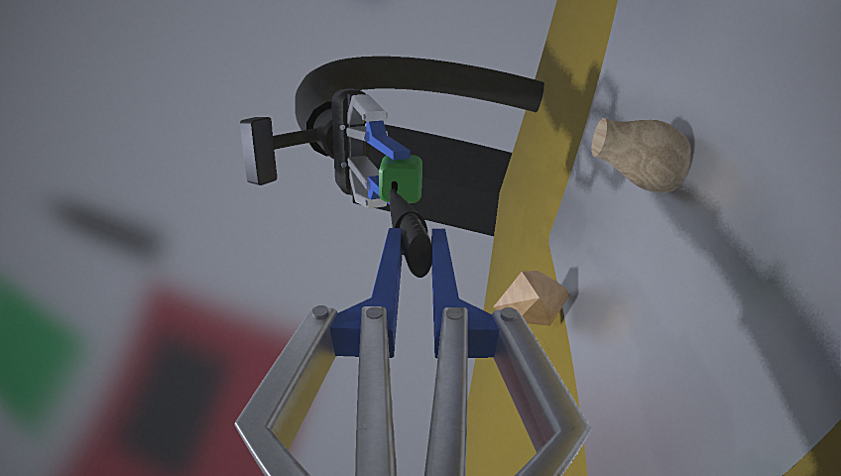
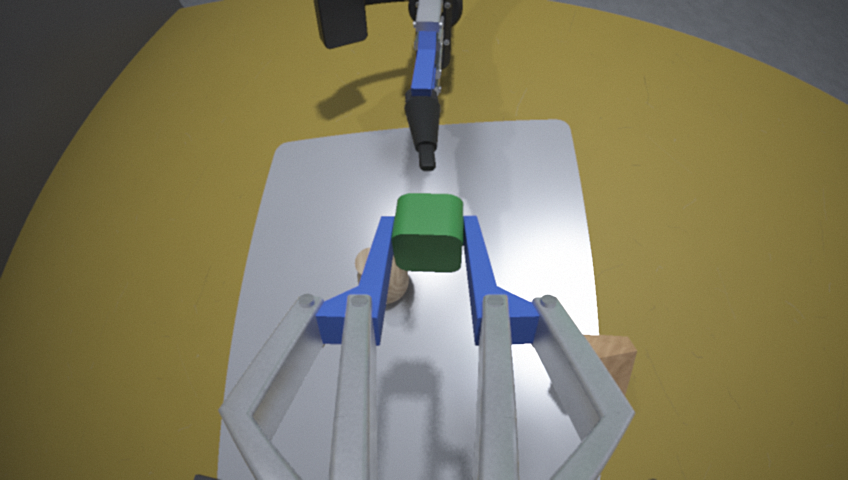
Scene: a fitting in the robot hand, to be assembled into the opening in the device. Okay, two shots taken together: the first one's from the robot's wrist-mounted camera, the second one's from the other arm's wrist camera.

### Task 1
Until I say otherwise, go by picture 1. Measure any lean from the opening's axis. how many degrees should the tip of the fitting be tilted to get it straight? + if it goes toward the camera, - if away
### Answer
+9°

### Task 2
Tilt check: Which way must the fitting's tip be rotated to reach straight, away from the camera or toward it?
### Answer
The tip must be rotated 9° toward the camera.

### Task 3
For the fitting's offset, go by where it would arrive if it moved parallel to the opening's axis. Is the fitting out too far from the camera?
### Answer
No

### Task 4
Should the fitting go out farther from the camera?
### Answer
Yes
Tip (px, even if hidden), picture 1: (392,194)
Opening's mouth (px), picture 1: (394,186)
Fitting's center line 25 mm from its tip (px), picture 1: (398,207)
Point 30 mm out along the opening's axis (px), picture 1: (390,207)
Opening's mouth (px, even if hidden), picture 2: (434,205)
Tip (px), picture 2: (427,168)
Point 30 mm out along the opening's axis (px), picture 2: (438,153)
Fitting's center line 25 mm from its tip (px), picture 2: (425,139)
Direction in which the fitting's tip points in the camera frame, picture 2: [0.04, 0.70, -0.71]
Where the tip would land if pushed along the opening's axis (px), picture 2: (424,205)
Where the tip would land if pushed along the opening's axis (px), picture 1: (394,180)
